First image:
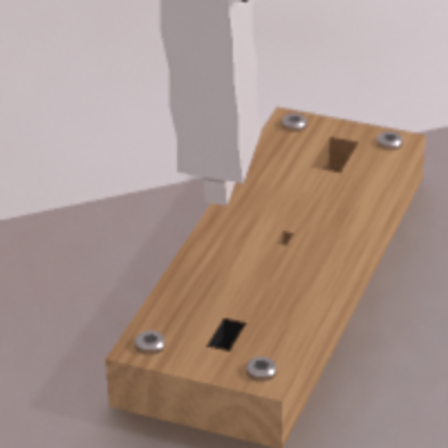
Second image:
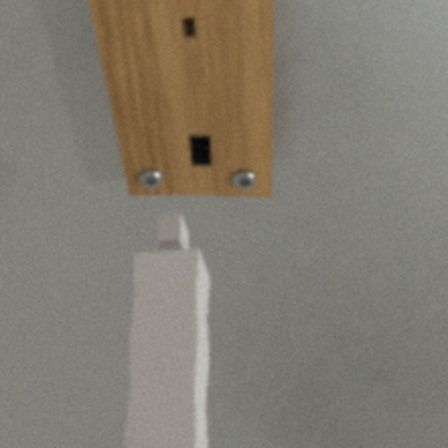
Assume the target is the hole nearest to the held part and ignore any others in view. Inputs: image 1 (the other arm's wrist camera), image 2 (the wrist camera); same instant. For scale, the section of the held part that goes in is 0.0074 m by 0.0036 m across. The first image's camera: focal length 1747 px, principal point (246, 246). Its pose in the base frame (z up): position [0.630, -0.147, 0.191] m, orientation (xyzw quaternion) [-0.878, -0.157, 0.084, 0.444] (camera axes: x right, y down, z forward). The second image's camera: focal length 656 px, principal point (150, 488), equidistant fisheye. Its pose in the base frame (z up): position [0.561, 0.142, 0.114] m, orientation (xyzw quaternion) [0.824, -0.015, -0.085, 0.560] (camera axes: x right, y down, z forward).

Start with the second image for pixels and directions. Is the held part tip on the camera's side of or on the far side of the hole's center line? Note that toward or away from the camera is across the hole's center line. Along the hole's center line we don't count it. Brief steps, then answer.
The second image: tip at (174, 222), hole at (200, 150)
The first image: tip at (222, 187), hole at (226, 334)
Let g be the gap along the axis, d the offset away from the second image's camera, and s the offset to the right in the second image
s ≈ -3.0 mm
In the second image it looks 12.7 mm out along the axis: 0.63 g + 0.77 d + 0.01 s = 12.7
In the first image it looks 23.1 mm out along the axis: 0.78 g - 0.54 d - 0.33 s = 23.1
Solving: g = 25.4 mm, d = -4.3 mm
Final answer: Camera's side
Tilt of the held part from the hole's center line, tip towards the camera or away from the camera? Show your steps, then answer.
If it were straight, the held part would be seen about 46° from end-on
It's seen about 60° from end-on
Its tail end leans 60 - 46 = 14° away from the camera, so its tip points towards the camera
Final answer: Towards
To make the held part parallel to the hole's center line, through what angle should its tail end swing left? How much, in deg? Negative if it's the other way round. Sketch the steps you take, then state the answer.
Tip at (174, 222)
30 mm back along its center line: (169, 393)
If it were straight, that would be at (152, 372)
The difference has a component of 19.4 px right
At about 6.75 px/mm, that's 19.4 / 6.75 = 2.9 mm
Its tail end leans asin(2.9 / 30) = 6° that way, so its tip points left
Final answer: 6
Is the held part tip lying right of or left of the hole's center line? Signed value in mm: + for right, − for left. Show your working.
Tip at (174, 222), hole at (200, 150)
Gap along the axis ≈ 25.5 mm
Pushed straight in, it lands at (187, 132)
Its miss has a component of 15.3 px left
Scale that way ≈ 5.16 px/mm
Offset = 15.3 / 5.16 = 3.0 mm
Final answer: -3.0
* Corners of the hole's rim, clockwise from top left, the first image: (223, 317), (247, 322), (229, 352), (205, 346)
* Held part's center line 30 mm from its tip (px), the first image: (210, 50)
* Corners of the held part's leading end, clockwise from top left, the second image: (159, 212), (180, 210), (189, 232), (168, 234)
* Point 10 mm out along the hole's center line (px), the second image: (196, 183)
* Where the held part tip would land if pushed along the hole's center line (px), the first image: (225, 314)
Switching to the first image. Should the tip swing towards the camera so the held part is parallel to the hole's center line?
Yes
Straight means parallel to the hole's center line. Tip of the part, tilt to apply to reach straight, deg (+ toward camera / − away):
15°
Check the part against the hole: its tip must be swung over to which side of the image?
Left
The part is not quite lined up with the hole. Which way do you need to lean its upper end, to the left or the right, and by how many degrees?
To the right, 2°
